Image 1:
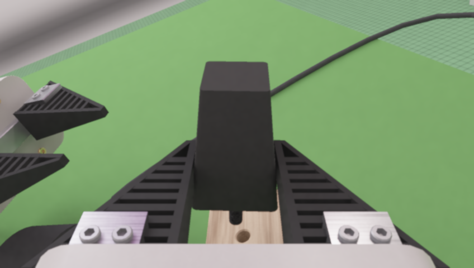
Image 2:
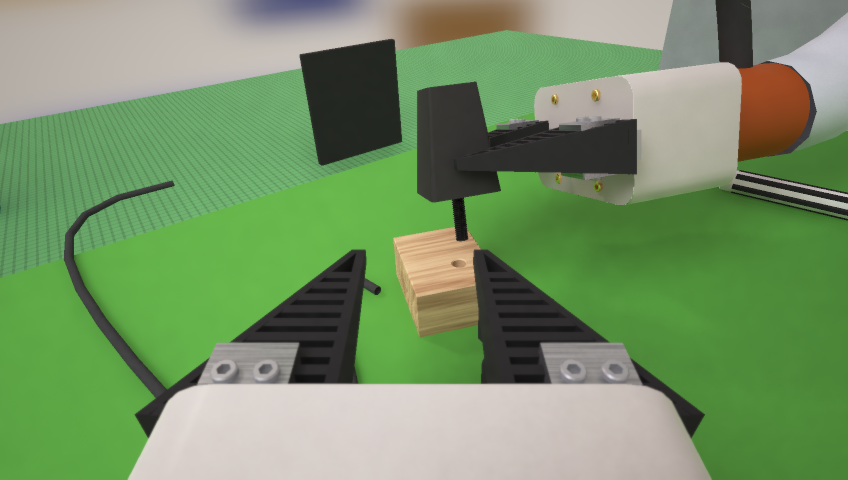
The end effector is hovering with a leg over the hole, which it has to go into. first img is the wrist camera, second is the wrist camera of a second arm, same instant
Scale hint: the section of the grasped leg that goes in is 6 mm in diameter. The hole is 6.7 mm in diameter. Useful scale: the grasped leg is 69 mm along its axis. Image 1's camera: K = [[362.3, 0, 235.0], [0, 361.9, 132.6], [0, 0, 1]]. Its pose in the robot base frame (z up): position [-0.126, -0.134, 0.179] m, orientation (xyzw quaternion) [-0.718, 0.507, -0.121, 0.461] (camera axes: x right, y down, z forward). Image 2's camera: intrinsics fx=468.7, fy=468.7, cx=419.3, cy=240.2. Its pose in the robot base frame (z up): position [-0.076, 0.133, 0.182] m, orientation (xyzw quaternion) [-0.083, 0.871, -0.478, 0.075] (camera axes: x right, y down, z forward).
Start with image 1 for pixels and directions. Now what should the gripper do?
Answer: Swing the leg's back end 16.1° left and 5.7° to the far side, pivoting on its lower end. Shift the leg 1.8 mm to the far side. Then slide it straight in.
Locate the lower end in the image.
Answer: (235,220)
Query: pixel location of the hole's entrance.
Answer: (243,235)
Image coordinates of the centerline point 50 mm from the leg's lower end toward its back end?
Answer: (235,124)
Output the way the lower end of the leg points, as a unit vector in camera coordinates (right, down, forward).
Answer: [0.00, 0.82, 0.57]
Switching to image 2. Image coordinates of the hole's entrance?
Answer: (459,262)
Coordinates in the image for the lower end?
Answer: (462,239)
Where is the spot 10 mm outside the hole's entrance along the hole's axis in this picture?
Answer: (459,245)
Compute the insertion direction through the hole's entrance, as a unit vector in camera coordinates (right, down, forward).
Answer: [0.05, 0.84, 0.53]
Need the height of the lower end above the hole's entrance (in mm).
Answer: 12.7 mm
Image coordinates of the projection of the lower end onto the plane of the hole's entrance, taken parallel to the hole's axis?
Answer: (462,261)
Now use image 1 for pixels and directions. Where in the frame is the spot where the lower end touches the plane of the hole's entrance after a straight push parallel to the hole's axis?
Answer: (244,238)
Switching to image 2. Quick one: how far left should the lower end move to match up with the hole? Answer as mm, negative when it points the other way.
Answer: +1.5
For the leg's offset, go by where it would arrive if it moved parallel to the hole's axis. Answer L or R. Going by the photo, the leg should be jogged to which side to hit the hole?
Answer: L
